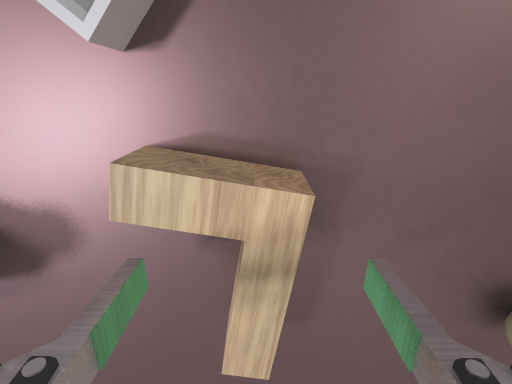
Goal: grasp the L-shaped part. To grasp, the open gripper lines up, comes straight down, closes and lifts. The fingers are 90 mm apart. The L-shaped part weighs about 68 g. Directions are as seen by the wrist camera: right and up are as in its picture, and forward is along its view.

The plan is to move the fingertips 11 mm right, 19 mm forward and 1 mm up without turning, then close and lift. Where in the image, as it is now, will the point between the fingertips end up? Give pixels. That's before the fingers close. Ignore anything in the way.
[279, 260]

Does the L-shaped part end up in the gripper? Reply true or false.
true

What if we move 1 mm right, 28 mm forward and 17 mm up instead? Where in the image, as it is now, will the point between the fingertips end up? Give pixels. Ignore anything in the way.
[258, 225]
